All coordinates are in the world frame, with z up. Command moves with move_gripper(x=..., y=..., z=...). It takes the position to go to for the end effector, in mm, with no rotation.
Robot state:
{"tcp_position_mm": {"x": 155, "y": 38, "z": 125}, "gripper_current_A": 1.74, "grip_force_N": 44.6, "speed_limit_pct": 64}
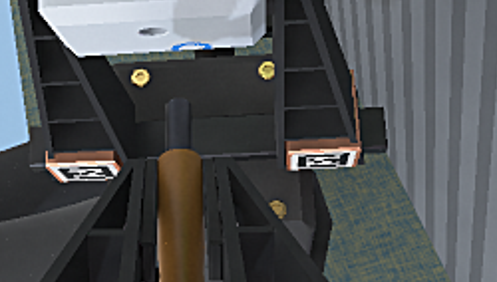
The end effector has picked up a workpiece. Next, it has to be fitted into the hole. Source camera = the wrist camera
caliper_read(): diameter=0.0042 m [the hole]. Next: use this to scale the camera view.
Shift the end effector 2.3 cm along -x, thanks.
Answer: move_gripper(x=132, y=38, z=125)
